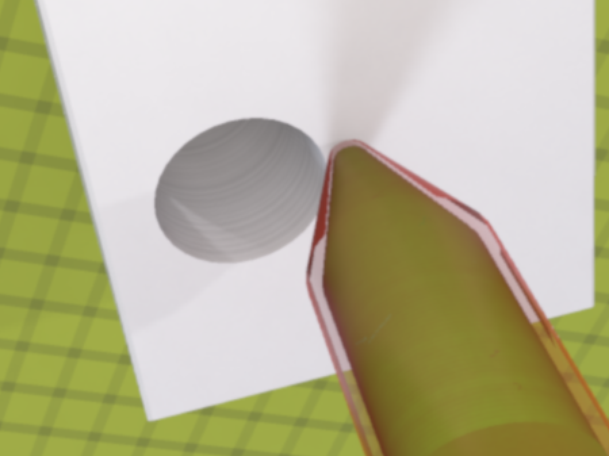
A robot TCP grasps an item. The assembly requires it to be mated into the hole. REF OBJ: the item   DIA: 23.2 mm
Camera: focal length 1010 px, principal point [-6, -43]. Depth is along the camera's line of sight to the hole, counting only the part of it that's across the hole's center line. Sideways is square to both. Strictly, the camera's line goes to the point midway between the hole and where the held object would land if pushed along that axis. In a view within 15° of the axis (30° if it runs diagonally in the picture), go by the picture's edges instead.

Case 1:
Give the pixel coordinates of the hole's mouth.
[241, 193]

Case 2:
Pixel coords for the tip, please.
[349, 155]

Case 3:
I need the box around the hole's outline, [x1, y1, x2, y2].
[154, 118, 328, 263]

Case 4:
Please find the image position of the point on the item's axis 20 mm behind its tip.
[399, 263]

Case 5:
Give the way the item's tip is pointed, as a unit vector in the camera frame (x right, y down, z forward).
[0.00, -0.48, 0.88]

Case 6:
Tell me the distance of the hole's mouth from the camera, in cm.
15.0 cm

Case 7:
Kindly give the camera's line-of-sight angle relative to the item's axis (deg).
44°

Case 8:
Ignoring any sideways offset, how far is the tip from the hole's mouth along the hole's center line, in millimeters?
1 mm

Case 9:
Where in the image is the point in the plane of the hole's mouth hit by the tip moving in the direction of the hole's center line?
[347, 153]

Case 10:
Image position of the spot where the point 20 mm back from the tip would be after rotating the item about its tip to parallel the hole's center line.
[416, 251]

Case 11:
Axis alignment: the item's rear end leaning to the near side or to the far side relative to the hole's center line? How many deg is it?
far side, 1°

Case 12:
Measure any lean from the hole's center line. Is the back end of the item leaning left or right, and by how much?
Left, 7°
